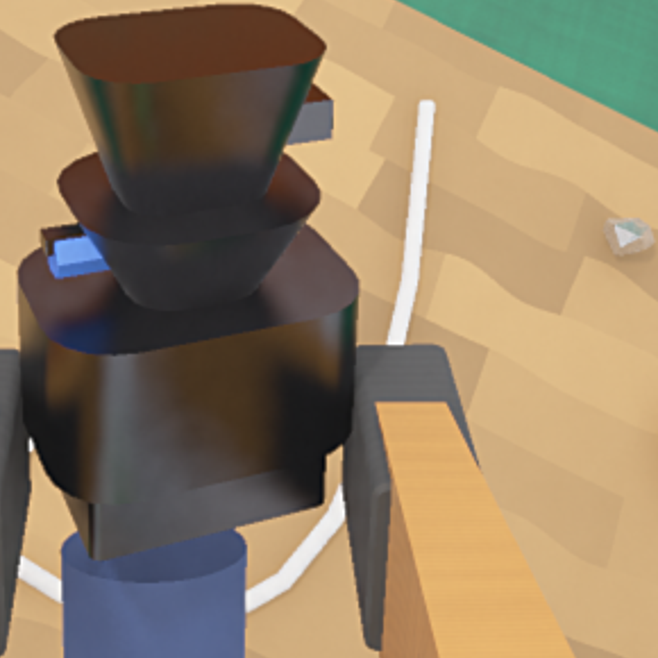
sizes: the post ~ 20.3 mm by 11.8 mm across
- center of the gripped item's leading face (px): (186, 486)
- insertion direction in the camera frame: [-0.02, 0.96, 0.29]
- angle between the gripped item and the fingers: 91.1°
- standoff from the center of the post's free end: 9.8 mm
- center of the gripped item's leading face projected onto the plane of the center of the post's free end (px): (186, 565)
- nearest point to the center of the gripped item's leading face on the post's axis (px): (153, 469)

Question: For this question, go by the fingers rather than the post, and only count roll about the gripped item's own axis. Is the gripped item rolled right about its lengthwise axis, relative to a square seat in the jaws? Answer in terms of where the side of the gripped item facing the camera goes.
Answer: yes

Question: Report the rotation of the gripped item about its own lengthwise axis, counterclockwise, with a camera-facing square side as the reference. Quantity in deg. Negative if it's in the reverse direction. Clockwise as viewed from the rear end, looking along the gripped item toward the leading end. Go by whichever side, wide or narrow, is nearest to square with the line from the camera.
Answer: 19.5

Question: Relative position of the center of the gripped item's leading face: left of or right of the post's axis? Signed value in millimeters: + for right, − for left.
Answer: 3.5

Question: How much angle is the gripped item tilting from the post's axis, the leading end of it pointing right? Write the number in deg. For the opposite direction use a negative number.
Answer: -0.1

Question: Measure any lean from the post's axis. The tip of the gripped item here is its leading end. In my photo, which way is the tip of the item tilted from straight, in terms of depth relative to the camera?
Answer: Away from the camera

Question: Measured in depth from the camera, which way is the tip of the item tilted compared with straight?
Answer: Away from the camera

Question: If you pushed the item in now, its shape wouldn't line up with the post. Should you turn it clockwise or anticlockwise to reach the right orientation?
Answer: Turn it clockwise.

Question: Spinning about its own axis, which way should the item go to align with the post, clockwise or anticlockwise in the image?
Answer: It should go clockwise.

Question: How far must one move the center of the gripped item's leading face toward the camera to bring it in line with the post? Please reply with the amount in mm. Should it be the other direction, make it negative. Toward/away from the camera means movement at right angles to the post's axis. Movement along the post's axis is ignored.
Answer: -3.2
